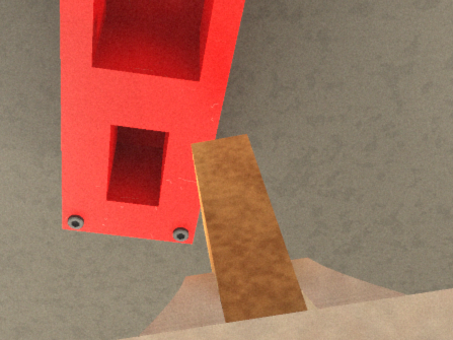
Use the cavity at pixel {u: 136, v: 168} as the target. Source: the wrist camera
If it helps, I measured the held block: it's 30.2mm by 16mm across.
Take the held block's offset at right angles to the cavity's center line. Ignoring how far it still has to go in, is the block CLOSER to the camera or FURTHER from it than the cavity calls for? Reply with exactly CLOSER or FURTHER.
CLOSER

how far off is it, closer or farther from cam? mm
closer, 21.9 mm

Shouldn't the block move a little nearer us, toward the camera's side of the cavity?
No

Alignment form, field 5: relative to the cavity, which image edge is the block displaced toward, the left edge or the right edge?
Right edge

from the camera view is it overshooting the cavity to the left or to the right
to the right

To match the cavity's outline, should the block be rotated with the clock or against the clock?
with

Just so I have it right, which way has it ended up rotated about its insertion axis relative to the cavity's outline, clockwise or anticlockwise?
Anticlockwise

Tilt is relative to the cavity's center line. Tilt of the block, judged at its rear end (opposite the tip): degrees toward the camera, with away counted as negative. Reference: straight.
4.6°

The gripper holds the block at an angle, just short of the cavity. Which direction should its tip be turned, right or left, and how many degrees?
Right, 6.1 degrees
